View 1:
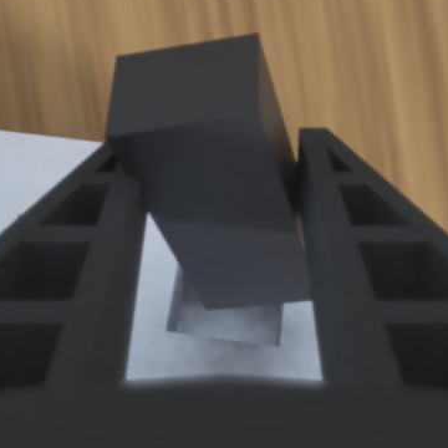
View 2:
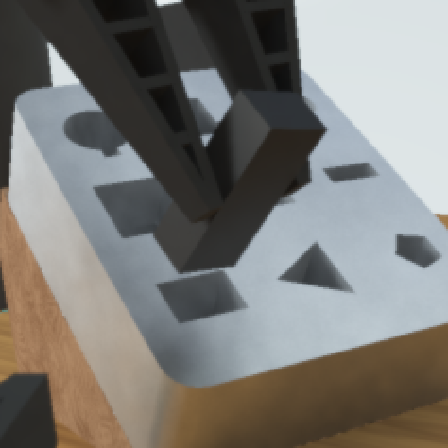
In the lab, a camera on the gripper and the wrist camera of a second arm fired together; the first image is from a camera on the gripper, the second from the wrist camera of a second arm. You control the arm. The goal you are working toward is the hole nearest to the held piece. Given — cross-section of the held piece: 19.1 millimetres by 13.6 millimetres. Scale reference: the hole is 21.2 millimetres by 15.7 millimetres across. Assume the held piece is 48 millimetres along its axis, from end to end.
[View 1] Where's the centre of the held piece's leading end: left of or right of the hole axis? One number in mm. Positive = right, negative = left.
6

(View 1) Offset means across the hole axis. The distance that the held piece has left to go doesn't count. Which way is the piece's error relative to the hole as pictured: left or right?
Right

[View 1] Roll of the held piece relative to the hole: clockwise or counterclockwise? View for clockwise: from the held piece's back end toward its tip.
counterclockwise

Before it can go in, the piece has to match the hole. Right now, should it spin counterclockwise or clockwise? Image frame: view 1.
clockwise

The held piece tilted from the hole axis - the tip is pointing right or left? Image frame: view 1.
right

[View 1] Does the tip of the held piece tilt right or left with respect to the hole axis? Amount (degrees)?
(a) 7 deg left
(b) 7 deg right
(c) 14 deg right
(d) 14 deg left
c

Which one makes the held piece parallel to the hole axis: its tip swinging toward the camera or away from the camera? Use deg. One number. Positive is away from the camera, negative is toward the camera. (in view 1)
7
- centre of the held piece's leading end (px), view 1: [262, 268]
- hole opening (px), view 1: [227, 297]
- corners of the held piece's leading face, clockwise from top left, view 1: [208, 240], [315, 228], [320, 300], [206, 311]
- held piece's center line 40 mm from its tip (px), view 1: [200, 123]
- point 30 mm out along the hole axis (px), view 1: [228, 235]
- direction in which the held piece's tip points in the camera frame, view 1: [0.24, 0.63, 0.74]
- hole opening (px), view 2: [202, 295]
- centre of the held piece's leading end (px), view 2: [193, 251]
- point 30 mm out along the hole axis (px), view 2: [222, 211]
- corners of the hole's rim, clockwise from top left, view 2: [155, 284], [223, 269], [249, 307], [179, 323]
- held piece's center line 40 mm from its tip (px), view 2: [267, 135]
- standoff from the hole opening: 18 mm
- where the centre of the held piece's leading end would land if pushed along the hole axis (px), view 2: [183, 300]
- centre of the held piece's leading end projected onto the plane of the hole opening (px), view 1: [258, 301]

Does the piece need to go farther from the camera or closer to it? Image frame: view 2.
Farther from the camera, by 3 mm.
